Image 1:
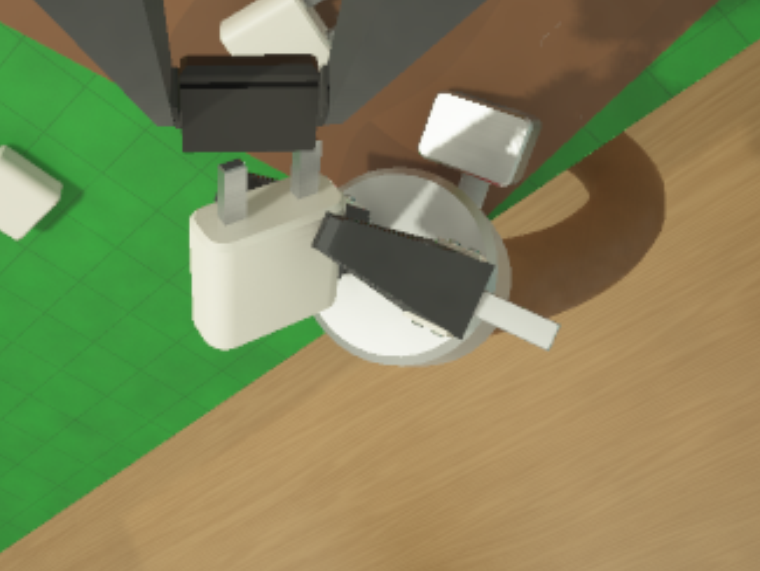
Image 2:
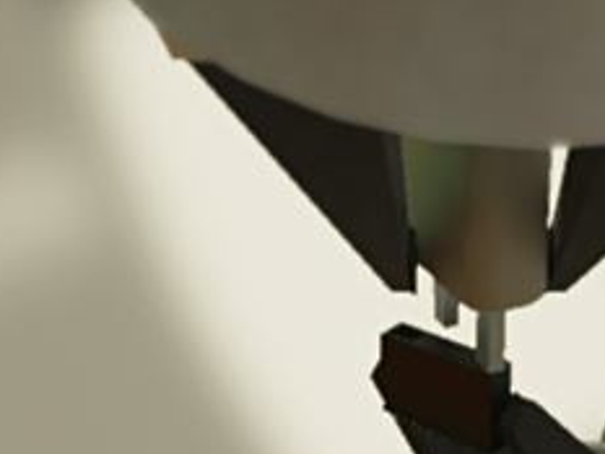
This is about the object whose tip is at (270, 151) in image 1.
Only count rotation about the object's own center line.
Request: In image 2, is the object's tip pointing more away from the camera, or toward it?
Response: away

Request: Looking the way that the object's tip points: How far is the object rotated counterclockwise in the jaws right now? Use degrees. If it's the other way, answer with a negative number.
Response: +26

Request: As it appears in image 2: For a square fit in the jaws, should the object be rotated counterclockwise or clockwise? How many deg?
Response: clockwise, 26°
